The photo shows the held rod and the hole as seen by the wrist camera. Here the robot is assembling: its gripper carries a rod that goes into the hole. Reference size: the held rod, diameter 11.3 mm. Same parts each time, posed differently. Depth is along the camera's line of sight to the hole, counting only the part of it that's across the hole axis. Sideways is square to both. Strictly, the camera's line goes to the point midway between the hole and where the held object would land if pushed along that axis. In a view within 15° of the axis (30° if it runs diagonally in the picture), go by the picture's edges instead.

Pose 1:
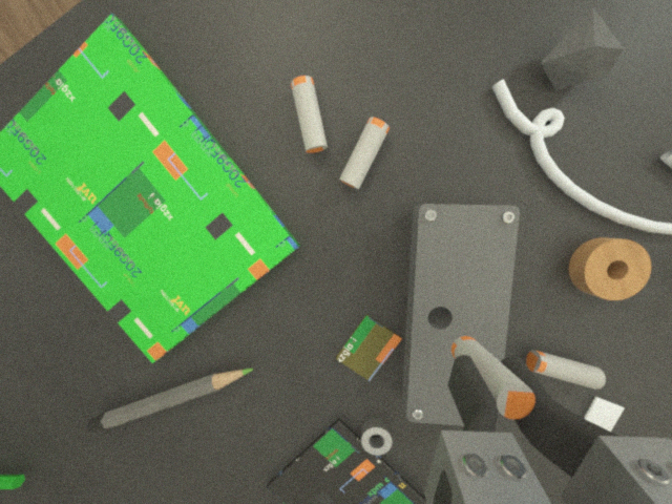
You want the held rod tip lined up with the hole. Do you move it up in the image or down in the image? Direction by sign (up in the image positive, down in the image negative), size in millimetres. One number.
3.6
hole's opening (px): (440,318)

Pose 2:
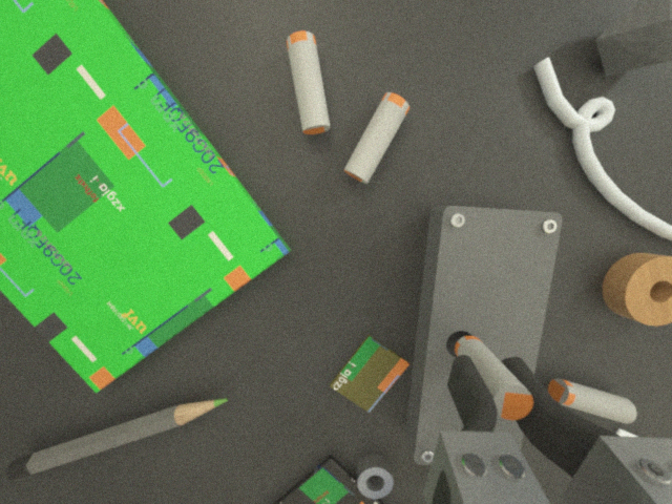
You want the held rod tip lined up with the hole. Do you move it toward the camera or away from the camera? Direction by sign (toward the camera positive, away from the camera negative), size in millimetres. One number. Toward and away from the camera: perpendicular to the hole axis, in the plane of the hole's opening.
2.3
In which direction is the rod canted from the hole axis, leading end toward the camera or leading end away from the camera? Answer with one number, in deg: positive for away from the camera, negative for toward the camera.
3
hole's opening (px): (460,344)

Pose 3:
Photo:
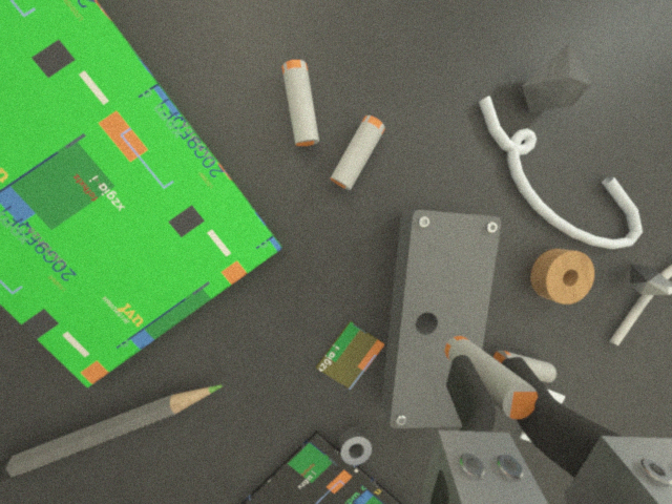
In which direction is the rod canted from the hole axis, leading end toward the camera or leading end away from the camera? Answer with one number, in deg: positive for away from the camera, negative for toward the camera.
0
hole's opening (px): (426,323)

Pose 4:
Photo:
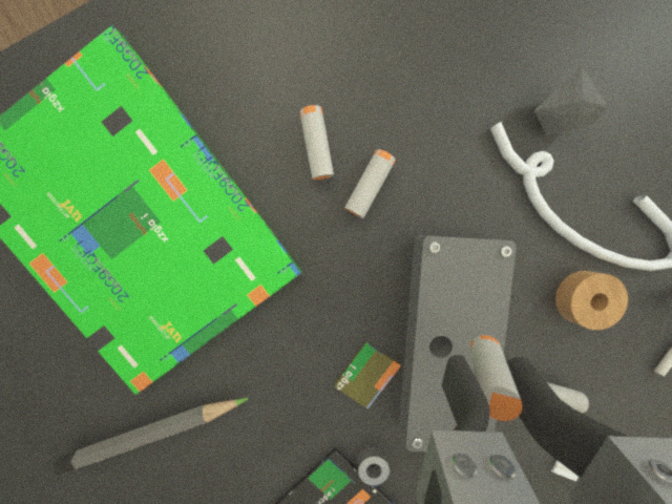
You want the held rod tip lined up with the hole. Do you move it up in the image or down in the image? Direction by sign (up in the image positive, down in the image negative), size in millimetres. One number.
-12.2
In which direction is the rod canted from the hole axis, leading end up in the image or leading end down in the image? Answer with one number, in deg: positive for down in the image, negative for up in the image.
-6
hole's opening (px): (440,347)

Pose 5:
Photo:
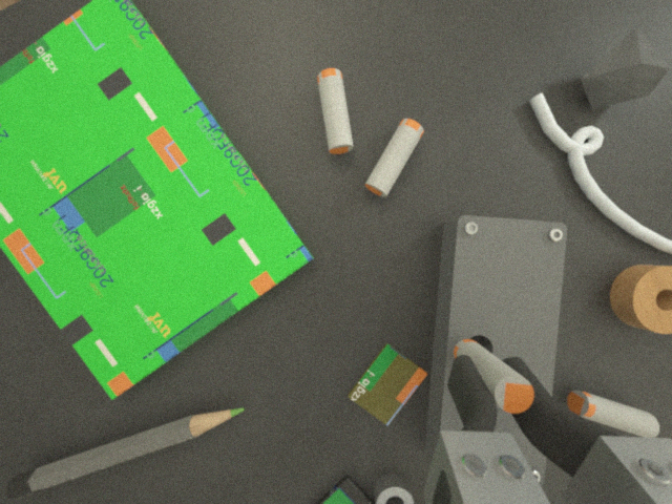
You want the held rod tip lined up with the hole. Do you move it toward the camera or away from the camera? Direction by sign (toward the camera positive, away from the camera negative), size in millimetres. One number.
-5.7
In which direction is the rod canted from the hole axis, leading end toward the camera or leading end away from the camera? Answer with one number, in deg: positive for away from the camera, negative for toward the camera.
2
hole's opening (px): (479,349)

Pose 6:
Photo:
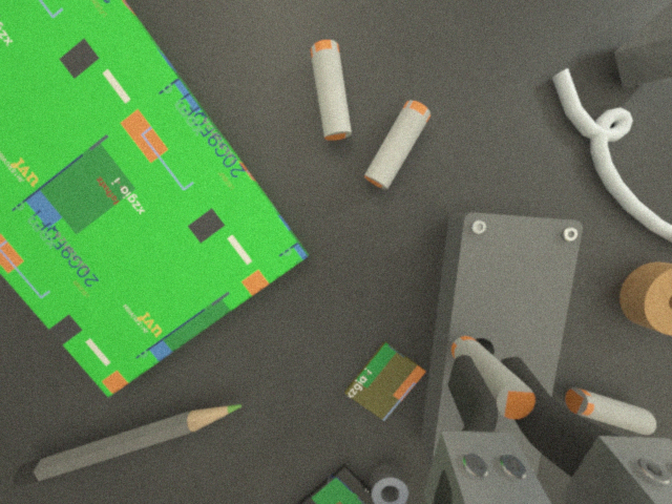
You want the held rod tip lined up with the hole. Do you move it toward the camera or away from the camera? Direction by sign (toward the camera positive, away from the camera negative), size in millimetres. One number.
-5.9
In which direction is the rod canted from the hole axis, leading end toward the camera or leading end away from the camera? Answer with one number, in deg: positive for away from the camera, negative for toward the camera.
0
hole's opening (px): (479,351)

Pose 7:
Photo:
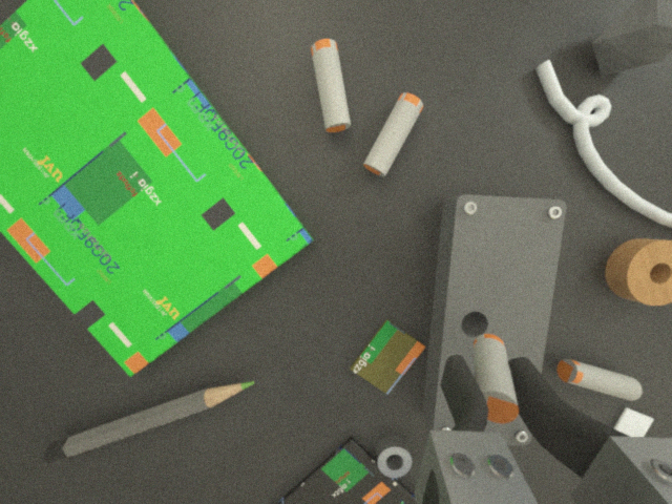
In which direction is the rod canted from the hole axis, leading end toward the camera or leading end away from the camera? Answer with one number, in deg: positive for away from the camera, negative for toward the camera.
14
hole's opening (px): (474,324)

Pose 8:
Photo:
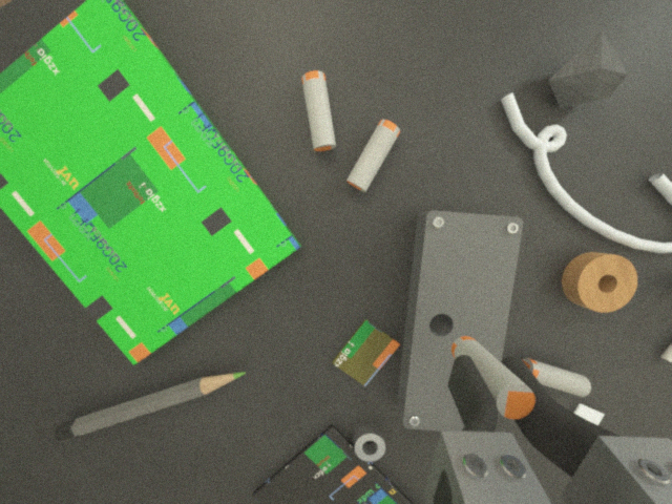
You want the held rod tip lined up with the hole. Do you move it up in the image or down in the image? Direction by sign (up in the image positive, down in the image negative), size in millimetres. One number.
0.0
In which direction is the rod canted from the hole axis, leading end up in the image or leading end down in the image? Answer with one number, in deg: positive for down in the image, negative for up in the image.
0
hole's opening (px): (441,325)
